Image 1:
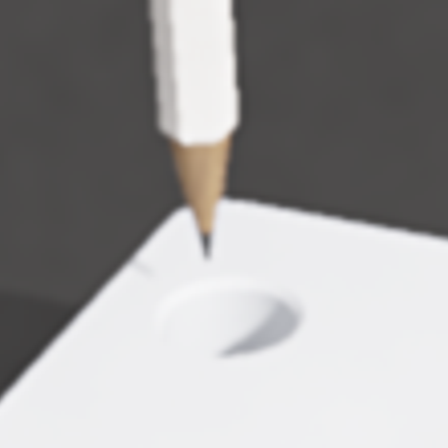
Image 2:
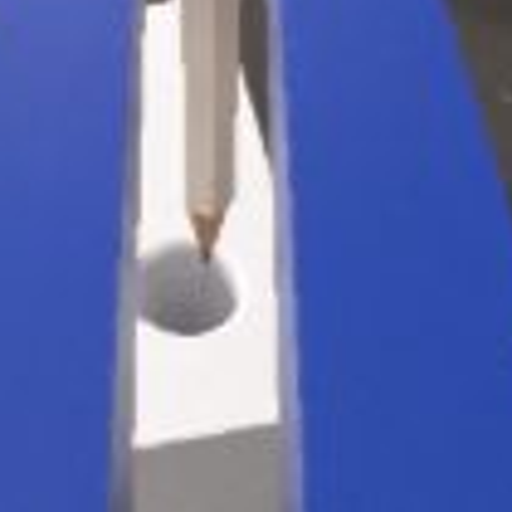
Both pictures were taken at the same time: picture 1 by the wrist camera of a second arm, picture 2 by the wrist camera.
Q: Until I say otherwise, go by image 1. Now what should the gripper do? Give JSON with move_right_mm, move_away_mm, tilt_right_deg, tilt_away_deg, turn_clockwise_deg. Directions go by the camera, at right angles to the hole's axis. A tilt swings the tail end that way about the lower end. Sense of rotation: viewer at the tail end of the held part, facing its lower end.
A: {"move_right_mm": 2.0, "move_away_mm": -1.4, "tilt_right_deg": 0, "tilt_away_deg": 0, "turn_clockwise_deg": 0}
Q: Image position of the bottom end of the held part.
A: [207, 259]
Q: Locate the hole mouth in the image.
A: [229, 316]
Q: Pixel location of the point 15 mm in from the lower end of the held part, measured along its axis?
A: [199, 135]
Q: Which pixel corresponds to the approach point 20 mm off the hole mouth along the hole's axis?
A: [219, 153]
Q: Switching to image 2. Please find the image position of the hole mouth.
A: [189, 287]
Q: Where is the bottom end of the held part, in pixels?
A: [206, 261]
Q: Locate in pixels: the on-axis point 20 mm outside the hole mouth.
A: [187, 205]
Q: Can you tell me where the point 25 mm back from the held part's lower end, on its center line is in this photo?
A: [206, 152]
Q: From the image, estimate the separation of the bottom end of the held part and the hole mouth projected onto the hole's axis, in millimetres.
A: 6
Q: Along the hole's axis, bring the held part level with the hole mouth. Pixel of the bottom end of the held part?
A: [206, 286]
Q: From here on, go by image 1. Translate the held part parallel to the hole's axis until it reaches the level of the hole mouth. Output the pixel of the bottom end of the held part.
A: [210, 311]
